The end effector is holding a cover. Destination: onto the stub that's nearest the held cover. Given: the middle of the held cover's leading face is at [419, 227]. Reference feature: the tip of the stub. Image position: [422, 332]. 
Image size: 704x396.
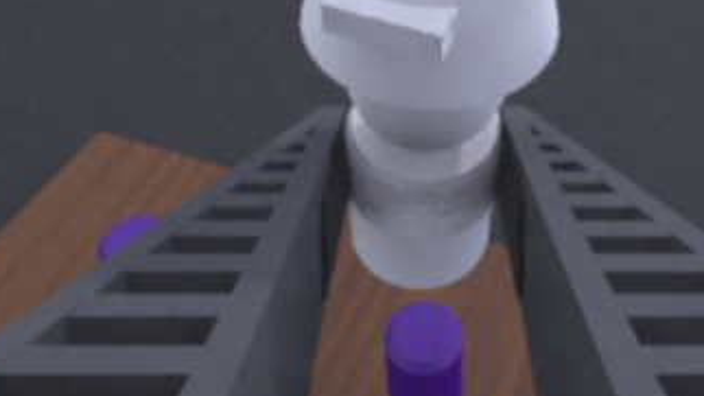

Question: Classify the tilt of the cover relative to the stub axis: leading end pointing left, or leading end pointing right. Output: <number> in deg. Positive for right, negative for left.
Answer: -3

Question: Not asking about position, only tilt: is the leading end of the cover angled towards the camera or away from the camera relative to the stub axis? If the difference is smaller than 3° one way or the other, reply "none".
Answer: away

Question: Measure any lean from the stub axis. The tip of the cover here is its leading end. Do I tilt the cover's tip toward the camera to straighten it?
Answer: Yes.

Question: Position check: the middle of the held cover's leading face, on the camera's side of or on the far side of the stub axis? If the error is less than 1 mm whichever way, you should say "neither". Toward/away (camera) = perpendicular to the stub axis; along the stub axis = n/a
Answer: far side

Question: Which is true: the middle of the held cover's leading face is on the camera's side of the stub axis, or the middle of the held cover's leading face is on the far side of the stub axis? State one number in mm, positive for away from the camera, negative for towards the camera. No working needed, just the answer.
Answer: 4.9

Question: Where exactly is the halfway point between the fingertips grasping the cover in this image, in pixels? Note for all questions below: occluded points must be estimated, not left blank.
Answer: [422, 145]

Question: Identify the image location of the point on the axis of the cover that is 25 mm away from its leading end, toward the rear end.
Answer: [424, 133]

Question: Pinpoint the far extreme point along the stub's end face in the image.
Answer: [422, 303]

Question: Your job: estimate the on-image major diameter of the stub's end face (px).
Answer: 64

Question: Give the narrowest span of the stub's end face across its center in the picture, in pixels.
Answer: 58

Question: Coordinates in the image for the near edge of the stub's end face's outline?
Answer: [423, 362]

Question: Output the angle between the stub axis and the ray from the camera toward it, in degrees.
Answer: 34

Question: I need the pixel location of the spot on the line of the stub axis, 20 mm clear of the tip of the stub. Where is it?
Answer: [420, 262]

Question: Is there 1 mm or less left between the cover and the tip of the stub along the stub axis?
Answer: no

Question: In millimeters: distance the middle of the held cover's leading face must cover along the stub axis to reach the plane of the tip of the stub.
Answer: 23.3 mm

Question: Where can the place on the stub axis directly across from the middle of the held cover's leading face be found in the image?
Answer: [420, 250]

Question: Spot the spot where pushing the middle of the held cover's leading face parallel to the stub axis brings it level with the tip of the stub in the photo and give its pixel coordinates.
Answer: [422, 309]
